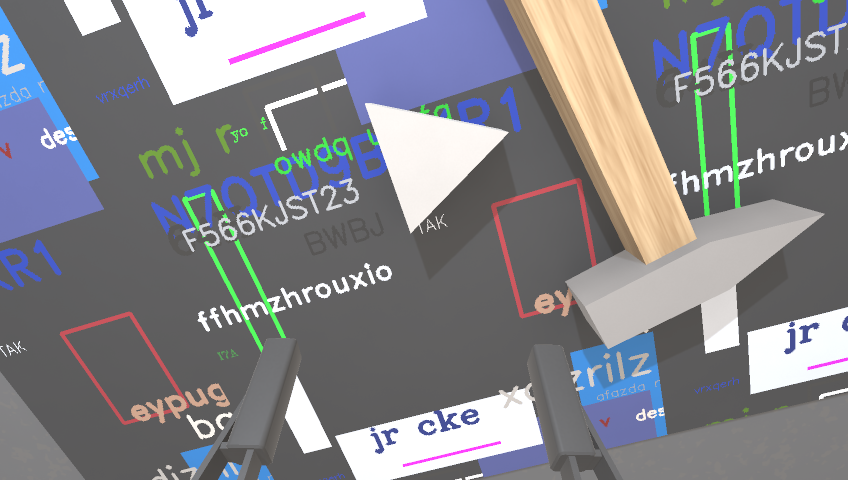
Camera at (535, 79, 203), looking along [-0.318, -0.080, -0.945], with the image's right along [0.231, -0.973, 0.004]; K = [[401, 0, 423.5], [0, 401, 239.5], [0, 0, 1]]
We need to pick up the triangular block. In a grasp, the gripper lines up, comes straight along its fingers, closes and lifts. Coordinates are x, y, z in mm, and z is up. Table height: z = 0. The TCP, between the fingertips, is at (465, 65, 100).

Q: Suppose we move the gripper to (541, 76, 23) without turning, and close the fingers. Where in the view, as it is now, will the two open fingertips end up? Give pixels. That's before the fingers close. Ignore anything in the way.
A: (351, 83) and (515, 89)

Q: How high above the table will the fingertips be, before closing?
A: 23 mm

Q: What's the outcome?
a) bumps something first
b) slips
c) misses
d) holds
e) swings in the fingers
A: c
